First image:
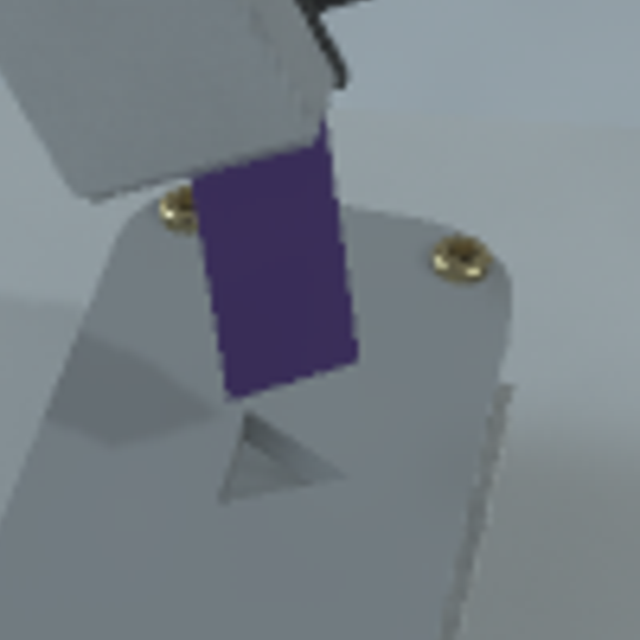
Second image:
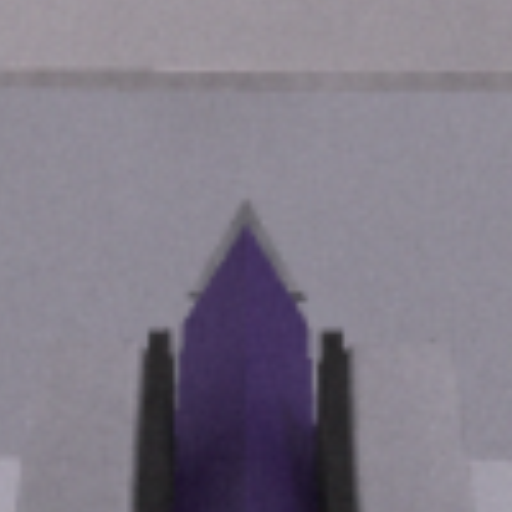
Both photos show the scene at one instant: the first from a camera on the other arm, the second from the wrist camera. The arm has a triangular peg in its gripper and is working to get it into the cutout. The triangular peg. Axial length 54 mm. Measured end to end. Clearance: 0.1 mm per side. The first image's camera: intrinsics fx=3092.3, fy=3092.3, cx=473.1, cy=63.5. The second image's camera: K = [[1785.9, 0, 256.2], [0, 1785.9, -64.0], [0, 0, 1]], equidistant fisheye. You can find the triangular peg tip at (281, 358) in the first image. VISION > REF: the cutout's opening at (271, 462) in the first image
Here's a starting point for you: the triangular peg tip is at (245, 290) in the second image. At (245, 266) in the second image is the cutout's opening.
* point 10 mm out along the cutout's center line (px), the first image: (279, 371)
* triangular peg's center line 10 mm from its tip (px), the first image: (266, 260)
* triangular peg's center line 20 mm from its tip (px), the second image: (245, 388)
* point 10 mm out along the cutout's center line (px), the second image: (245, 287)
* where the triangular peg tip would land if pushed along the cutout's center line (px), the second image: (245, 265)
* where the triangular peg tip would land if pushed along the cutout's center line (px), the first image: (273, 463)
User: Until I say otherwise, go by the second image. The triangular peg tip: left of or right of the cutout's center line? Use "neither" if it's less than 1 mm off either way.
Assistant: neither
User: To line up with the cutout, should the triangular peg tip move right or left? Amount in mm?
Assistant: 0 mm
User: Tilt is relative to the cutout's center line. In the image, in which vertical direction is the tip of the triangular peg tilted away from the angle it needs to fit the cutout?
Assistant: Up
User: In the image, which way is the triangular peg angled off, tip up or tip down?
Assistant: Tip up
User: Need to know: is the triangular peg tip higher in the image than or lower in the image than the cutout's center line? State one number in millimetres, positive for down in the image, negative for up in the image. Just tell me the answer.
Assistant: 0
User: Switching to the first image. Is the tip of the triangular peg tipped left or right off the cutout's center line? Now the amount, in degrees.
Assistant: 11° right
